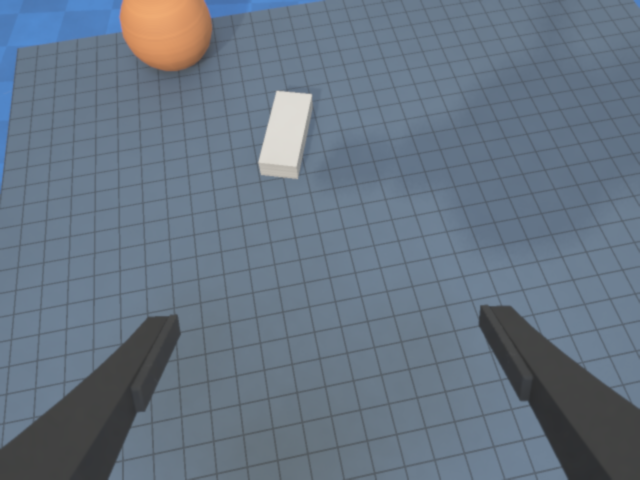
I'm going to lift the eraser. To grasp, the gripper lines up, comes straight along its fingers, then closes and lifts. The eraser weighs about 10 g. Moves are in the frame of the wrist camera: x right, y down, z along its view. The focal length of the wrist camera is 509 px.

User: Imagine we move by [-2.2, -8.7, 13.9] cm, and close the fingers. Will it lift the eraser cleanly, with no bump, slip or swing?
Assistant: Yes
